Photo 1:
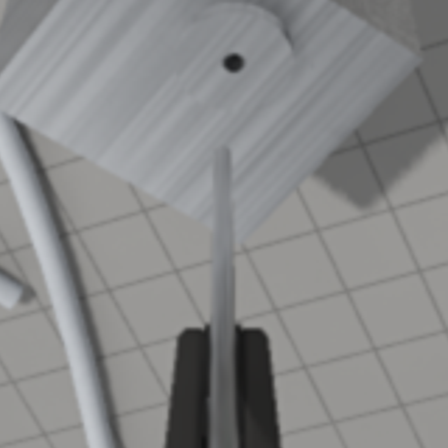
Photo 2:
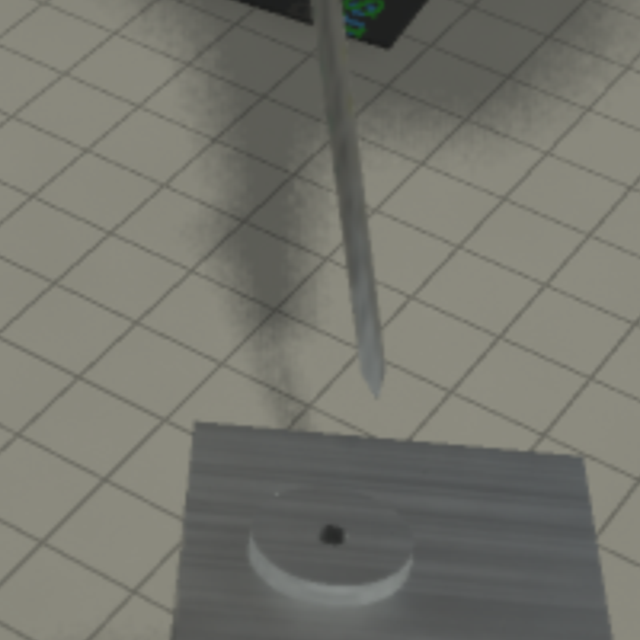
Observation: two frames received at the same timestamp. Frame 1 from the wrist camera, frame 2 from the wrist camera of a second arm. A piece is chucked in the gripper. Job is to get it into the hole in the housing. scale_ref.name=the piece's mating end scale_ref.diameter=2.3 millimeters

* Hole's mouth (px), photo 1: (234, 63)
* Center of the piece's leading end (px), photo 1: (222, 145)
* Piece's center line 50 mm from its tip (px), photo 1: (223, 335)
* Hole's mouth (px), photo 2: (332, 535)
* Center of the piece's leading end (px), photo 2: (376, 397)
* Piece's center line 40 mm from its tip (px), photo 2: (328, 20)
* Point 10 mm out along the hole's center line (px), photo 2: (346, 451)
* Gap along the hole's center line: 16.7 mm
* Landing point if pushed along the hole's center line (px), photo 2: (350, 540)
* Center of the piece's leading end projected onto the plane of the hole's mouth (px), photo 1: (222, 69)
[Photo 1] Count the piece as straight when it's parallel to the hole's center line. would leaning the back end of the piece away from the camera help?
yes
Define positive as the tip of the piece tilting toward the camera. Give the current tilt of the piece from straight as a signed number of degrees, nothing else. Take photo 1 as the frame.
-18
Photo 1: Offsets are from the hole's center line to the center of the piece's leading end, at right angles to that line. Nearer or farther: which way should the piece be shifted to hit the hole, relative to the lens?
Nearer
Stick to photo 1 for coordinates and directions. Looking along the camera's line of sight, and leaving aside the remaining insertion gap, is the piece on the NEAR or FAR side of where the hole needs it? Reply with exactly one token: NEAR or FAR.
FAR
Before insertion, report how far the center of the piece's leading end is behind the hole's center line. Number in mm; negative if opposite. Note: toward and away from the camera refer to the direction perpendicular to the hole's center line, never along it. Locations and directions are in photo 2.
-0.4
